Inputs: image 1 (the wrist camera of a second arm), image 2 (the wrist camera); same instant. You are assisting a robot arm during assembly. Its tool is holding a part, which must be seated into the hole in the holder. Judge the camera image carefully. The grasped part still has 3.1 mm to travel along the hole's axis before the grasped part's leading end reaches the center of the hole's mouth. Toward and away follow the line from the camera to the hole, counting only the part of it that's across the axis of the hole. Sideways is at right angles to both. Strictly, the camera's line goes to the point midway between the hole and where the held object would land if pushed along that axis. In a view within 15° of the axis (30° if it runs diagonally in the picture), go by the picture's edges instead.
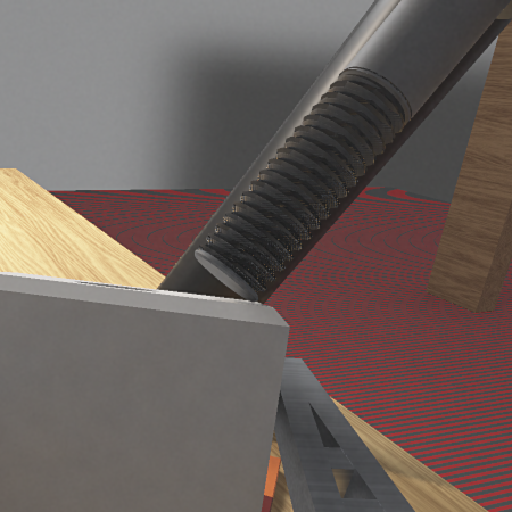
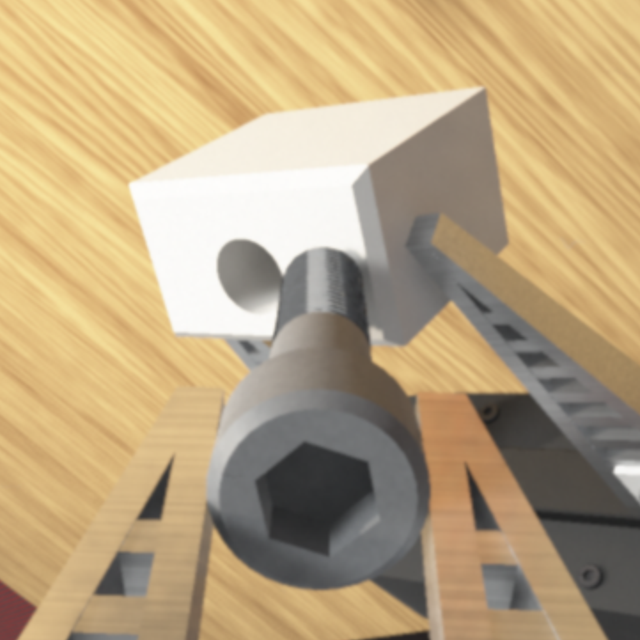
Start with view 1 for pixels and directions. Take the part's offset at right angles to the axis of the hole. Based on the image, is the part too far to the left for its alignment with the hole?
No
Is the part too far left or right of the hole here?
right
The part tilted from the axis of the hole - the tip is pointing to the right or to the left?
left
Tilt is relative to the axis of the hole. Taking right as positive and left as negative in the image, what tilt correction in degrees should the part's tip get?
32.2°
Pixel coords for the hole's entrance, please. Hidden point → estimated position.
(116, 286)
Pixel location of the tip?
(223, 278)
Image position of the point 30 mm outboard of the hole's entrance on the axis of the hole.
(141, 79)
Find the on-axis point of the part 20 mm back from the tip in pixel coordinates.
(314, 169)
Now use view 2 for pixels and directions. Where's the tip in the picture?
(322, 284)
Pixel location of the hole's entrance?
(249, 277)
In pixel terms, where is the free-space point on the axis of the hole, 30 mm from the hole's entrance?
(125, 365)
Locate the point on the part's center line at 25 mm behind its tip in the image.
(321, 339)
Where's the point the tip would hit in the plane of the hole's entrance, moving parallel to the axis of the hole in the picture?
(333, 276)
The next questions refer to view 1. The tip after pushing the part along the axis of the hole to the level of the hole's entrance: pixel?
(220, 299)
